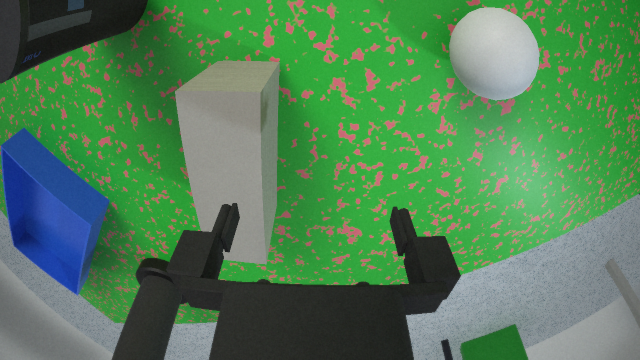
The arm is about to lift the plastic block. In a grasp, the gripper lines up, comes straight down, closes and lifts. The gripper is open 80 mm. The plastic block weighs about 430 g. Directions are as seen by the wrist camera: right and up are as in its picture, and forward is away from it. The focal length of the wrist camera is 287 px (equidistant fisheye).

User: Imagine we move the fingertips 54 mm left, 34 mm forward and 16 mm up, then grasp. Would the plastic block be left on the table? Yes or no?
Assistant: No

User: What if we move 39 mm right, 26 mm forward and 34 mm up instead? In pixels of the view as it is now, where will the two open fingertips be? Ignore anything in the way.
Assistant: [313, 150] and [438, 155]

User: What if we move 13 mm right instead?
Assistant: [262, 210] and [413, 213]

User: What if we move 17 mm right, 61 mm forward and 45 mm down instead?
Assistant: [285, 261] and [391, 262]

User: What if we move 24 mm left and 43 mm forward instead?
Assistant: [222, 203] and [339, 206]
